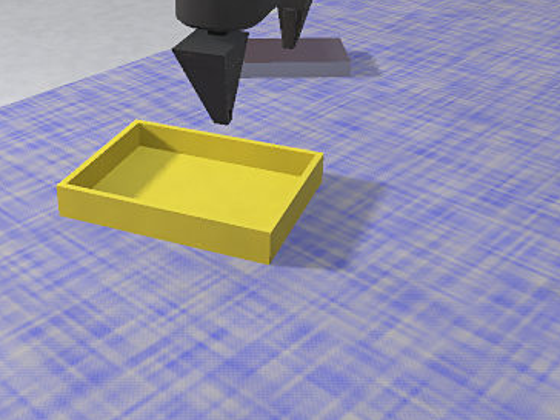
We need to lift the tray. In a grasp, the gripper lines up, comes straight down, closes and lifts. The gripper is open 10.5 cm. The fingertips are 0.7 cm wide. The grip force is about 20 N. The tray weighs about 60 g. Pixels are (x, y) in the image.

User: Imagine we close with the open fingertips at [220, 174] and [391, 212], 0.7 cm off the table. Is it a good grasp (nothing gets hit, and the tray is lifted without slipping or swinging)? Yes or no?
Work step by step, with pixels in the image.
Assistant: Way in: clear.
The fingers overlap it by 1.2 cm from their tips.
Width at the pads: 0.3 cm
Once gripped, the pads press on it head-on.
Weight: about 60 g
Center of mass: [194, 189], 6.4 cm horizontally from the middle of where it's gripped
The pads can hold that.
Answer: Yes
